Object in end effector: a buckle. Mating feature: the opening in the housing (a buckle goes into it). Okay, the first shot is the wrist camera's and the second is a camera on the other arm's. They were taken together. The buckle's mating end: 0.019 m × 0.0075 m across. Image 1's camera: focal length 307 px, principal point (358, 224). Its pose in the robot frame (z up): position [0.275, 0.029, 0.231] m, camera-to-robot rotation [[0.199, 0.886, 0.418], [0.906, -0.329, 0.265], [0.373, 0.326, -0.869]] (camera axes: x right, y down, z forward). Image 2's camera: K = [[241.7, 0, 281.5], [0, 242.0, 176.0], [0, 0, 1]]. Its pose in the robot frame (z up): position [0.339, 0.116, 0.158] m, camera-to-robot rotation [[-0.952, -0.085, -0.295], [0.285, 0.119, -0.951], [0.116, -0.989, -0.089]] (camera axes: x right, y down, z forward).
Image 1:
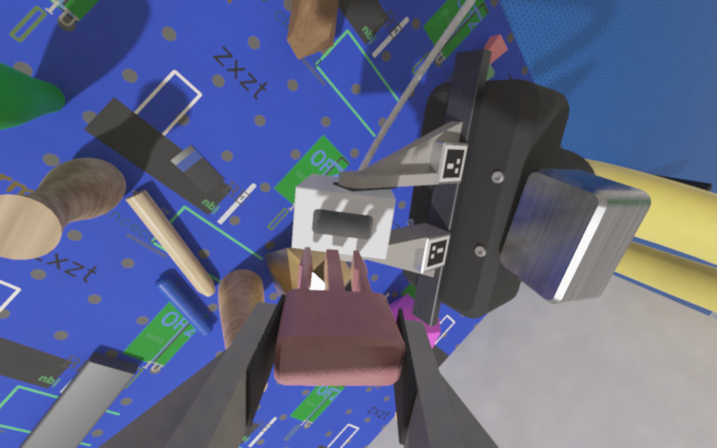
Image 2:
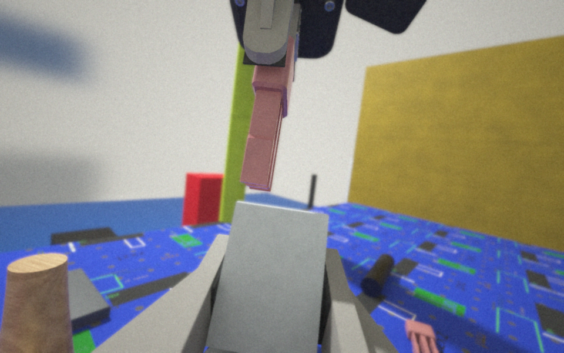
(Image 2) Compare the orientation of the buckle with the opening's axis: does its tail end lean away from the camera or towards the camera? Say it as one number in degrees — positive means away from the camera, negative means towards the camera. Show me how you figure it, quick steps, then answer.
Tip at (256, 187)
30 mm back along its center line: (272, 98)
If it were straight, that would be at (272, 105)
The difference has a component of 7.4 px towards the camera
At about 1.74 px/mm, that's 7.4 / 1.74 = 4.3 mm
Its tail end leans asin(4.3 / 30) = 8° that way, so its tip points away from the camera
=> -8
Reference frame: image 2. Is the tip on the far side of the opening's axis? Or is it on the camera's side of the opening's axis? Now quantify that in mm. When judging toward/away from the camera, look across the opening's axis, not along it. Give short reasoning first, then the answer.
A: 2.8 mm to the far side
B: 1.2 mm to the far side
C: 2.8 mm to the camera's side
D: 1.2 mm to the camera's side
Image 2: tip at (256, 187), opening at (282, 217)
Image 1: tip at (331, 259), opening at (342, 224)
Let g be the gap along the axis, d the offset away from image 2's camera, and s the offset to the right in image 2
s ≈ -9.2 mm
In image 2 it looks 8.0 mm out along the axis: 0.99 g - 0.15 d - 0.01 s = 8.0
In image 1 it looks -0.9 mm across the axis (right is positive): -0.98 d - 0.2 s = -0.9
Solving: g = 8.4 mm, d = 2.8 mm
=> A
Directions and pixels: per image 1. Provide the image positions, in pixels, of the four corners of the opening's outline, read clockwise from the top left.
(313, 208), (373, 215), (370, 240), (311, 232)
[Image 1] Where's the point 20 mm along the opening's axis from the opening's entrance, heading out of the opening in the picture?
(337, 245)
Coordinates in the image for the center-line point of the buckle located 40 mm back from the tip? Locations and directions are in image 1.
(339, 343)
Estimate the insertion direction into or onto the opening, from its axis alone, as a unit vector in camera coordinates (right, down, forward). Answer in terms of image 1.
[0.02, -0.28, 0.96]
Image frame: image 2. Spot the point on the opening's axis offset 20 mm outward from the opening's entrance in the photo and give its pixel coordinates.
(292, 154)
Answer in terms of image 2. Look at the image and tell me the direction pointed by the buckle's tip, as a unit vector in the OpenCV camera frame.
[-0.15, 0.97, -0.17]
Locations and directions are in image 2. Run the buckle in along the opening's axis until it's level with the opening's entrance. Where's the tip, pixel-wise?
(251, 214)
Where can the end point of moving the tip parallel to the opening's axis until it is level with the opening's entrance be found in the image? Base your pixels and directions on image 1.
(333, 249)
